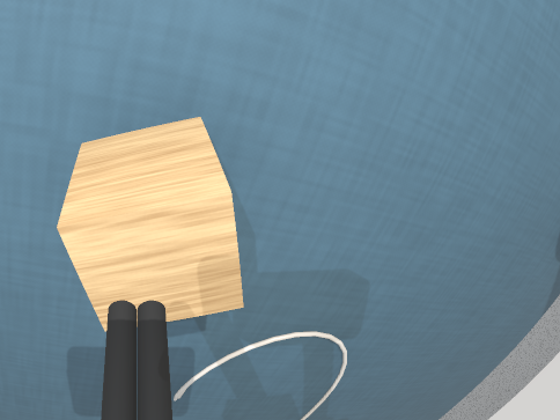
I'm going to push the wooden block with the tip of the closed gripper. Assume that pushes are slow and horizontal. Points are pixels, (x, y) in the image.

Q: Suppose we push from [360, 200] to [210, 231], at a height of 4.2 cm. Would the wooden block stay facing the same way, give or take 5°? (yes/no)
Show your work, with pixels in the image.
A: In the image, it goes mostly left.
The center of mass is at [155, 218]. Projected to the push's height, it's at [157, 243].
The push's line passes through the center of mass.
Pushing left, through the center of mass, slides it with almost no turn.
Answer: yes
